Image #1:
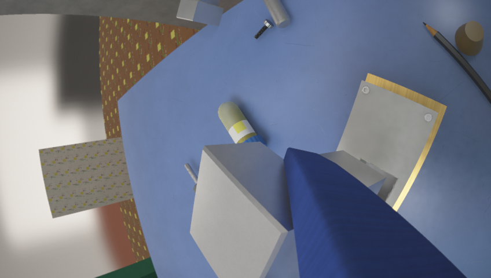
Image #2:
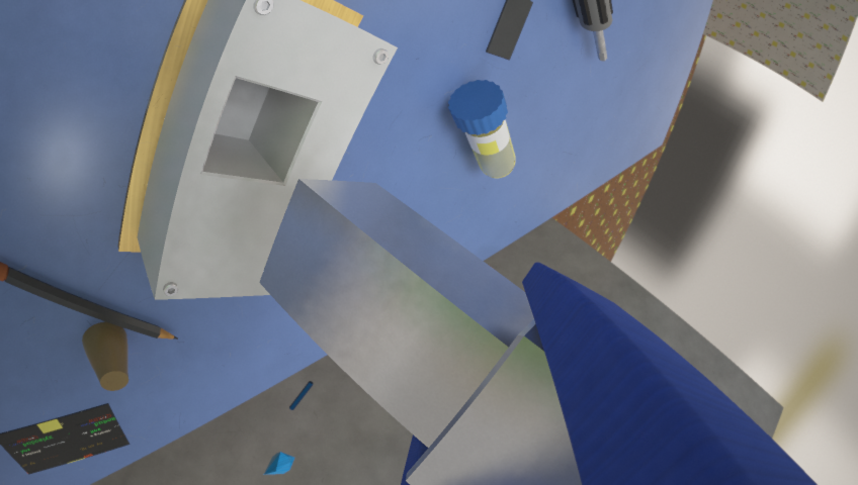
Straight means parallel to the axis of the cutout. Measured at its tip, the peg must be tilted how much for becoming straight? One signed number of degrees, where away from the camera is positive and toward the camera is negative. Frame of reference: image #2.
+9°
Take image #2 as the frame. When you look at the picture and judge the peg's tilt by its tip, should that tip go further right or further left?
The tip should go further right.
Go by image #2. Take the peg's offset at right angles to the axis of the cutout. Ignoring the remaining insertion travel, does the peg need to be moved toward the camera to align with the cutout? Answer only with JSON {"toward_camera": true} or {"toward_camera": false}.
{"toward_camera": true}
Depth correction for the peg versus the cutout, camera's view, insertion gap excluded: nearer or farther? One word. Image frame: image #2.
nearer
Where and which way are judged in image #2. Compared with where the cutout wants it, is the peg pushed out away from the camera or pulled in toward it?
Pushed out
